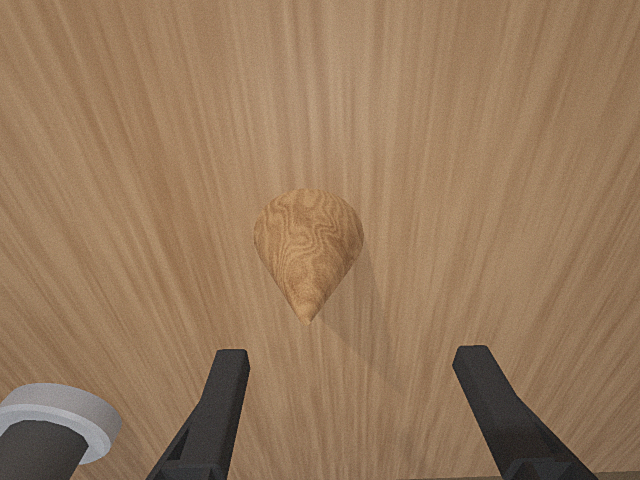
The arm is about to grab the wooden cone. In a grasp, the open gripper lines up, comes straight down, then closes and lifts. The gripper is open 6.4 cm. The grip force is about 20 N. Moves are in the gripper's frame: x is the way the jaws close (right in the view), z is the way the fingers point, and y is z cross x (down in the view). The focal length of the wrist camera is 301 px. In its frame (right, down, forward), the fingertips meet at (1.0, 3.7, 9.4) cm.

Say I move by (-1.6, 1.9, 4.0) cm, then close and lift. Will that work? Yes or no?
No
